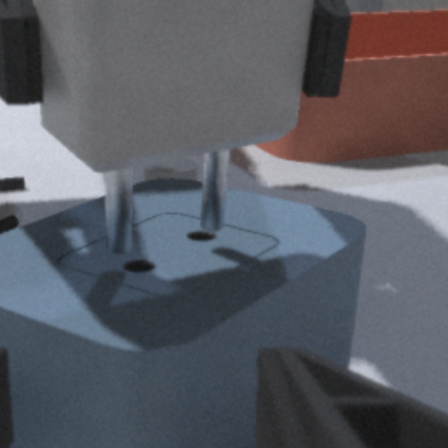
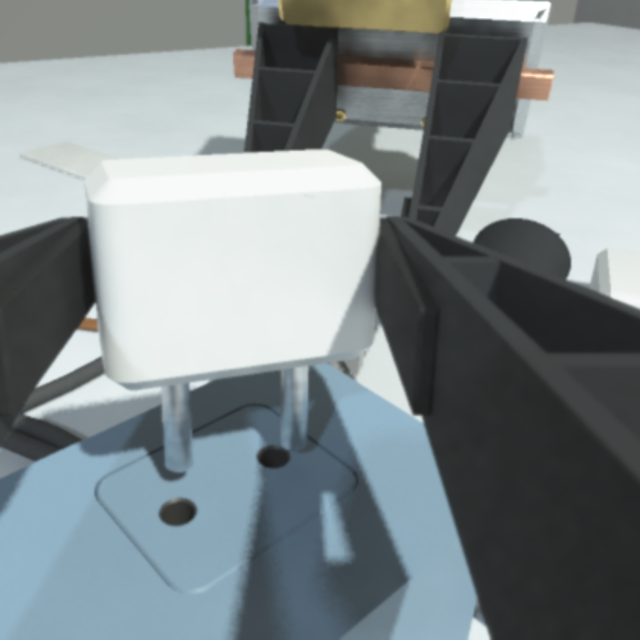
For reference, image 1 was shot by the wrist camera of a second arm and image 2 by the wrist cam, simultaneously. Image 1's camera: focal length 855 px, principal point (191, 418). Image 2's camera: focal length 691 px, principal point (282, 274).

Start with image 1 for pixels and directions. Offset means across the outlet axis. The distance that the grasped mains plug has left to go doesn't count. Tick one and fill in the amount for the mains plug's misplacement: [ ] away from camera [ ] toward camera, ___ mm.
Toward camera, 3 mm
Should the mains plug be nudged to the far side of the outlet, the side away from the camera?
Yes
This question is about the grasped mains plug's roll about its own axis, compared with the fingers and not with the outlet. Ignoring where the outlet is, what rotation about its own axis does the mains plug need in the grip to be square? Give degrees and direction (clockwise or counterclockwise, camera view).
18° clockwise
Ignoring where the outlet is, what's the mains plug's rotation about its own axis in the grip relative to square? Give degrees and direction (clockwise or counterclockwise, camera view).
18° counterclockwise
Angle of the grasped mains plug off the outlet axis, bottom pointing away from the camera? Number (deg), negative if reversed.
8
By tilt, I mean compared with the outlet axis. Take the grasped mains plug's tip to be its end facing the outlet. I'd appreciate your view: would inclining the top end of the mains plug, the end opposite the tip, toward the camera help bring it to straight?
No
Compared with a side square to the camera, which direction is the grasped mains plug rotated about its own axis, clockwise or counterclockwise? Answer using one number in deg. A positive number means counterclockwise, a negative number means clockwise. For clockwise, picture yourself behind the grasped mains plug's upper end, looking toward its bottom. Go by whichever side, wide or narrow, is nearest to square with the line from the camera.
31
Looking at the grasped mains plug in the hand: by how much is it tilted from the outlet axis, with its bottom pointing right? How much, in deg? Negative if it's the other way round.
-2
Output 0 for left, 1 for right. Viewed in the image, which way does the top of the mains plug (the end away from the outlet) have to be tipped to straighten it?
0
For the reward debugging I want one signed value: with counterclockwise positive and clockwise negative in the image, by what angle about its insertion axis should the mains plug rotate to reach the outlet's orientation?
23°
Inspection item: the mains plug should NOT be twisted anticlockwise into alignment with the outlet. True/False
False
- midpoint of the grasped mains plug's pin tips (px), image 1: (166, 238)
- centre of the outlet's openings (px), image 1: (171, 250)
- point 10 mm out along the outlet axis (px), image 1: (171, 196)
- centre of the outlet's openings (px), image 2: (228, 482)
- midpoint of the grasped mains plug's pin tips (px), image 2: (238, 455)
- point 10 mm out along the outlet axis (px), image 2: (226, 433)
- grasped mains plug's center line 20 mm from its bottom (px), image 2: (235, 342)
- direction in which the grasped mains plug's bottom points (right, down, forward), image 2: [0.00, 0.95, 0.32]
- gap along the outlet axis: 3 mm
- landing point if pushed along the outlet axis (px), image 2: (238, 471)
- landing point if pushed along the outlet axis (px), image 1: (166, 256)
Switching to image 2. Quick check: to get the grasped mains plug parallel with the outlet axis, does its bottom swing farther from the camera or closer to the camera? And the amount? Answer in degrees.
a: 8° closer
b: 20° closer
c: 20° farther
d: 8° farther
d
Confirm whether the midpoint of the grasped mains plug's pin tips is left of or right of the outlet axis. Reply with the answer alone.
right
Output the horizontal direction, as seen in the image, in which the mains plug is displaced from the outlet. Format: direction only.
right
